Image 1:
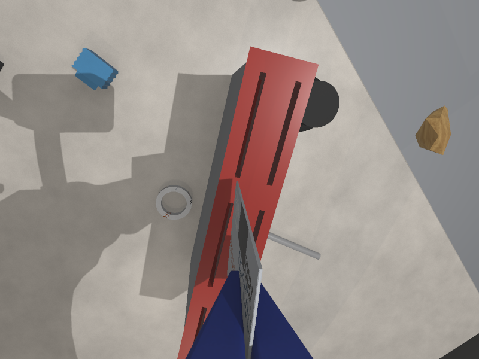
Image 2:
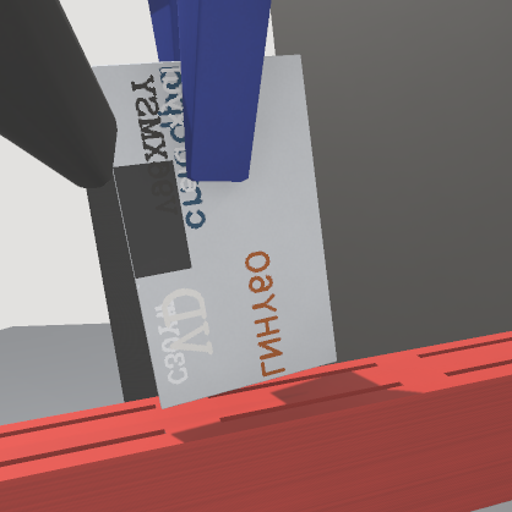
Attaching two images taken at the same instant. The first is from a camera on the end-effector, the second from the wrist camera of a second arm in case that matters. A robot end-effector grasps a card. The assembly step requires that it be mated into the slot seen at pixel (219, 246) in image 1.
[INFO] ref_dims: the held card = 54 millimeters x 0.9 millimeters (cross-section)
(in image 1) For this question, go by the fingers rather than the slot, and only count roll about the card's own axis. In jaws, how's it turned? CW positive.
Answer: +3°
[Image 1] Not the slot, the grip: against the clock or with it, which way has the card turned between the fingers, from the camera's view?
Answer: with
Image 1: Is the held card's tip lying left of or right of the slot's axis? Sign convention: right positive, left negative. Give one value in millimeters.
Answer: 5.7
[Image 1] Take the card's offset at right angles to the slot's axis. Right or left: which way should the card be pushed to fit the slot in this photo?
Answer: It should be pushed to the left.
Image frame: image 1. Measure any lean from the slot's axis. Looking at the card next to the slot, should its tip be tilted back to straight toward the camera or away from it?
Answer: Its tip should be tilted back toward the camera.
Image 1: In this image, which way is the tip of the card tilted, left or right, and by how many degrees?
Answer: Left, 5 degrees
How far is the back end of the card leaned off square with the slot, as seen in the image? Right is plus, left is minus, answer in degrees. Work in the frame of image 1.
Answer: 5°
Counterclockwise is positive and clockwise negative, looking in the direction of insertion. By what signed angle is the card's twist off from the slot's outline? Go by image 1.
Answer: +8°
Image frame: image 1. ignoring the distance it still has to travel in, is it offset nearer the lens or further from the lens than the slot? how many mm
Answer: nearer the lens, 16.2 mm
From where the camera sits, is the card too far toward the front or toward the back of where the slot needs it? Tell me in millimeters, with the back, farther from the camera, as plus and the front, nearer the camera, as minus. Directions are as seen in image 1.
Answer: -16.2 mm
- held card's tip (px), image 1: [232, 228]
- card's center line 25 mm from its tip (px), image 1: [234, 249]
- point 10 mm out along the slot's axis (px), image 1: [218, 255]
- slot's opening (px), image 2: [315, 401]
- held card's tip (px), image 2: [254, 383]
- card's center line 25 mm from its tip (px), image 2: [240, 298]
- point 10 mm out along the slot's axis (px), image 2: [313, 369]
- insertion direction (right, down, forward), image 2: [0.05, 0.93, 0.36]
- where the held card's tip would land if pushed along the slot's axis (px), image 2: [256, 407]
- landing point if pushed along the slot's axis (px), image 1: [232, 222]
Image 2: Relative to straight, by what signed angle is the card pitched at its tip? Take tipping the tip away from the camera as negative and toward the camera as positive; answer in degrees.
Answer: +4°
